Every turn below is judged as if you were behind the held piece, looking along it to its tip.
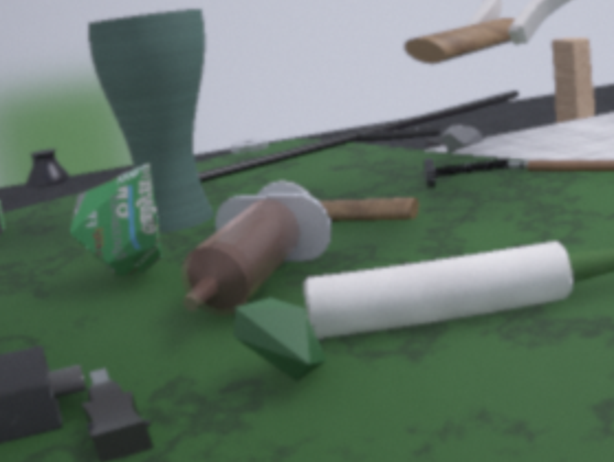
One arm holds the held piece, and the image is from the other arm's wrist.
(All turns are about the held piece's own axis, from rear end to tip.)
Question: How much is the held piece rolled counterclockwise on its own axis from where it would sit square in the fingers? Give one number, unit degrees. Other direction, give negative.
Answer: 16

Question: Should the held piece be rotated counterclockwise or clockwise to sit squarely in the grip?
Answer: clockwise
